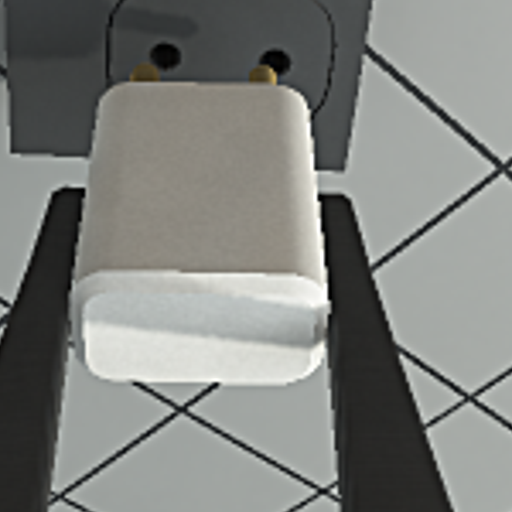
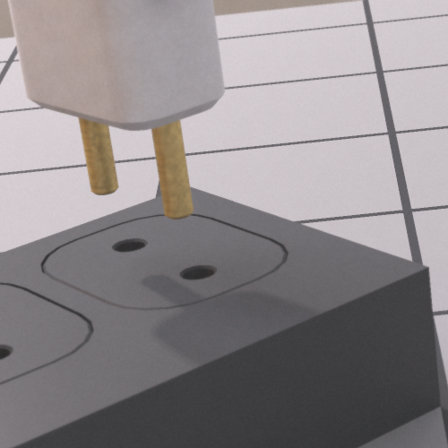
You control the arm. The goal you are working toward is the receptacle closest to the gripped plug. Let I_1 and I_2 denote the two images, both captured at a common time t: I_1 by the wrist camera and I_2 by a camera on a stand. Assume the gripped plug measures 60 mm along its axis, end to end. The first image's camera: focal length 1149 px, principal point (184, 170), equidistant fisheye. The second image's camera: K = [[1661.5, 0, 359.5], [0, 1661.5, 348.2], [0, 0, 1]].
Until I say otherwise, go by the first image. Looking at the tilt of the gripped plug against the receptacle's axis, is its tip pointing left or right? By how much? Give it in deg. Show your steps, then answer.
Tip at (203, 73)
50 mm back along its center line: (199, 284)
If it were straight, that would be at (199, 284)
The difference has a component of 0.0 px left
At about 7.8 px/mm, that's 0.0 / 7.8 = 0.0 mm
Its back end leans asin(0.0 / 50) = 0° that way
=> 0°
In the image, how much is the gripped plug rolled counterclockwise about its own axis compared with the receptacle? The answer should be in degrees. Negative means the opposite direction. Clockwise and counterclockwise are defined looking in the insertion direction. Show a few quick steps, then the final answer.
Across its tip, its midline runs from (132, 72) to (275, 75)
Matched to the receptacle, that would run from (132, 70) to (274, 78)
So it's rolled about 2° counterclockwise
=> 2
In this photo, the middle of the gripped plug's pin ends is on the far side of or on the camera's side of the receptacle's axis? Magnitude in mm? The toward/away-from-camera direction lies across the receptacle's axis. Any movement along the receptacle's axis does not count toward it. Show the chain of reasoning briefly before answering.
The first image: tip at (203, 73), receptacle at (219, 59)
The second image: tip at (141, 203), receptacle at (163, 258)
Let g be the gap along the axis, d the offset away from the first image's camera, and s the offset to the right in the first image
s ≈ -2.6 mm
In the first image it looks 2.3 mm out along the axis: 0.53 g + 0.85 d + 0.01 s = 2.3
In the second image it looks 8.8 mm out along the axis: 0.93 g + 0.21 d + 0.3 s = 8.8
Solving: g = 11.3 mm, d = -4.3 mm
=> camera's side, 4.3 mm
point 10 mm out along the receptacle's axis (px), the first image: (219, 91)
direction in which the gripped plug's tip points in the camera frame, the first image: [0.02, -0.61, 0.80]
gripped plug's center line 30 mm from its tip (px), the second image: (110, 8)
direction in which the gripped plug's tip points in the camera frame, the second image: [0.10, 0.90, 0.42]
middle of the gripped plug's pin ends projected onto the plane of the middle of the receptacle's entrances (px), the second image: (152, 270)
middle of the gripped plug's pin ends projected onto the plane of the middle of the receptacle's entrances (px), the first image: (204, 38)
